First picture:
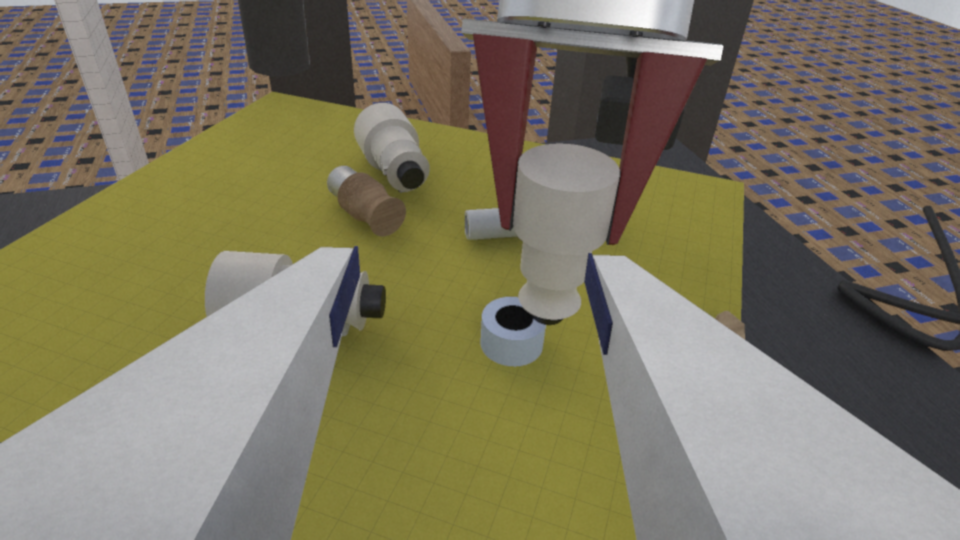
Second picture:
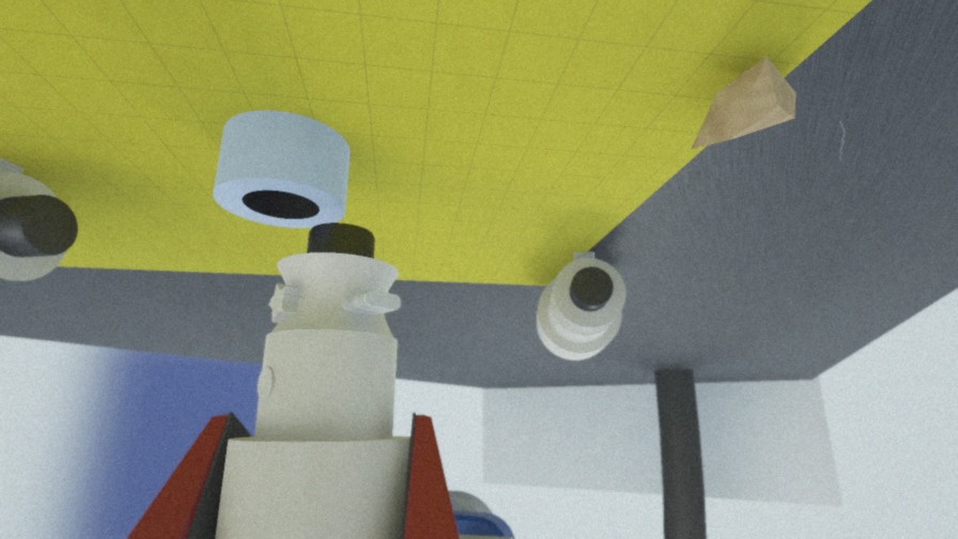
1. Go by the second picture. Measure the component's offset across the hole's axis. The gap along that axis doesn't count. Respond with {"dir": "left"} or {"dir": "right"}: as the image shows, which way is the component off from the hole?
{"dir": "right"}
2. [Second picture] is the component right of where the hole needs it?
yes
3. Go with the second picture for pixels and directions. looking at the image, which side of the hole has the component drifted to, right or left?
right
